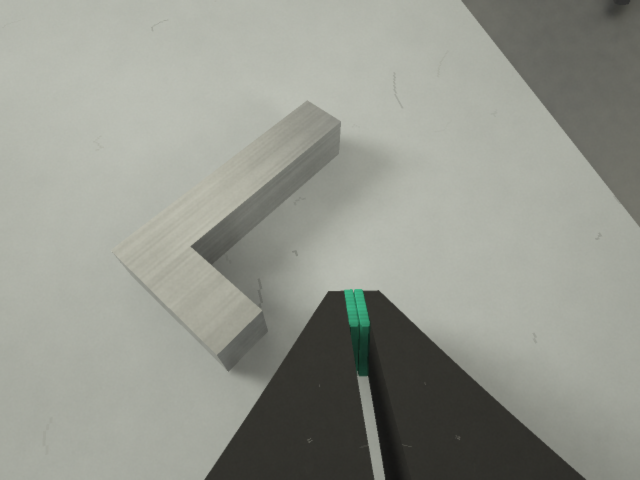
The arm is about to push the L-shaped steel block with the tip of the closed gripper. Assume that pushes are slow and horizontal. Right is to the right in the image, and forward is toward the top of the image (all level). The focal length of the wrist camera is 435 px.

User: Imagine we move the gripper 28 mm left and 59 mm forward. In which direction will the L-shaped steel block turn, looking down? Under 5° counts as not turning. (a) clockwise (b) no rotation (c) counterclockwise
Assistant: c

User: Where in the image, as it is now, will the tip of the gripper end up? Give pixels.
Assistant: [261, 143]

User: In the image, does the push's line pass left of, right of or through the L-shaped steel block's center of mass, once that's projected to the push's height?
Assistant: Right of it
